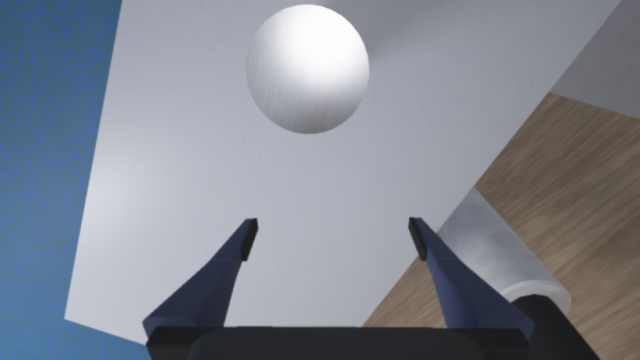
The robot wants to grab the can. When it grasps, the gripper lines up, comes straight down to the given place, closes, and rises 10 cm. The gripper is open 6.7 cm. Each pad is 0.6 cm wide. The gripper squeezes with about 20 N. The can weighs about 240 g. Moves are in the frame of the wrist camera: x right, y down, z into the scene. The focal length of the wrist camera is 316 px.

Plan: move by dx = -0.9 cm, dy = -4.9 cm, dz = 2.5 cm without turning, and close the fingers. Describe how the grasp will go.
It slips out as the fingers close.

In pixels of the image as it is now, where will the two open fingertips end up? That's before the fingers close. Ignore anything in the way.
(250, 124) and (377, 122)

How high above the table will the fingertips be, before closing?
11.3 cm

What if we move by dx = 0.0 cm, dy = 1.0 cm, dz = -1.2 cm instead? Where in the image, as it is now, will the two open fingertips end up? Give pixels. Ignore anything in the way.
(252, 252) and (416, 251)

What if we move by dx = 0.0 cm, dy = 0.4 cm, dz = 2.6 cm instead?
(267, 223) and (394, 222)
